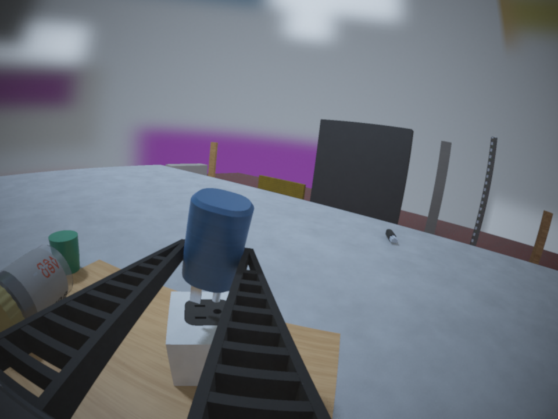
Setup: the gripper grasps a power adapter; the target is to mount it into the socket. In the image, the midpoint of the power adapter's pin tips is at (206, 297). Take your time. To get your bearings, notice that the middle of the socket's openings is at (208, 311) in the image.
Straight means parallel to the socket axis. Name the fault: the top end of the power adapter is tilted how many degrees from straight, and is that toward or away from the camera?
9 degrees toward the camera
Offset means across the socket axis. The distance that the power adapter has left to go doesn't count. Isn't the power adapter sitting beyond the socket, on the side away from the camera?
No
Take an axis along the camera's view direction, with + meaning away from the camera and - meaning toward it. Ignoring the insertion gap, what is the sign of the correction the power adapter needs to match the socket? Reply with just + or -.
+
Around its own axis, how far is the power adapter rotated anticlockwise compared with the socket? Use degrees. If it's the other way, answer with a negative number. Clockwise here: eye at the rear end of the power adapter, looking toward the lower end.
-17
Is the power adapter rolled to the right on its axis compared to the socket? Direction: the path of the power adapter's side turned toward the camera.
no
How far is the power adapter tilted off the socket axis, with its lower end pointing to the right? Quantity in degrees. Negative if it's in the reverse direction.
-7
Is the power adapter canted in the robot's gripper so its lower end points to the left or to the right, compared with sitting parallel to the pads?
left
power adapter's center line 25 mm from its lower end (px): (211, 263)
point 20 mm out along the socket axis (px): (208, 285)
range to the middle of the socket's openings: 17.3 cm
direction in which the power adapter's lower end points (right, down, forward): [-0.26, 0.90, 0.34]
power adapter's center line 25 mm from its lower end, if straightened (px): (206, 259)
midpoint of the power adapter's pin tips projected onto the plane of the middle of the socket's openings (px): (206, 317)
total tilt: 11 degrees
